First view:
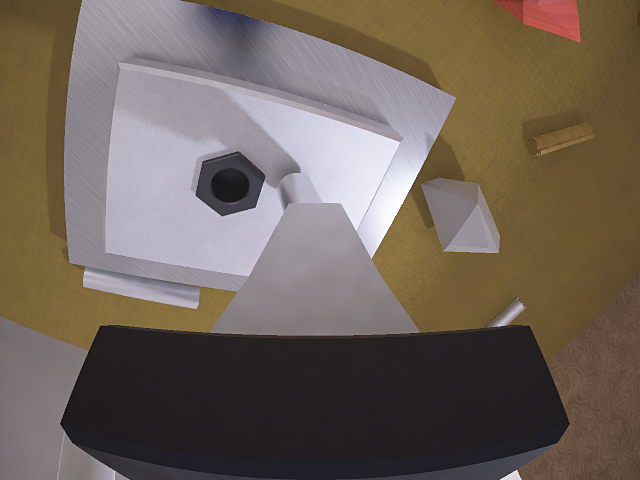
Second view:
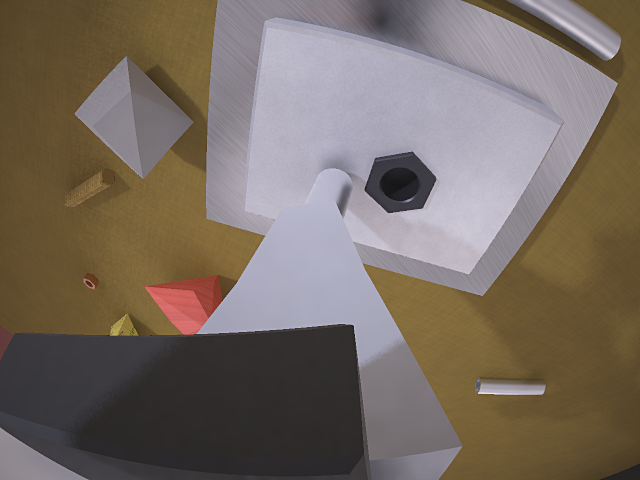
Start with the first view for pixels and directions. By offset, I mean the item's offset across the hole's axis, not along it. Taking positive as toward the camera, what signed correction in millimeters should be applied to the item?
+3.5 mm
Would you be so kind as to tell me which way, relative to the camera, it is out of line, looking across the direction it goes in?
Away from the camera
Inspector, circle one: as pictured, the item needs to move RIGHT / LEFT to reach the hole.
Left
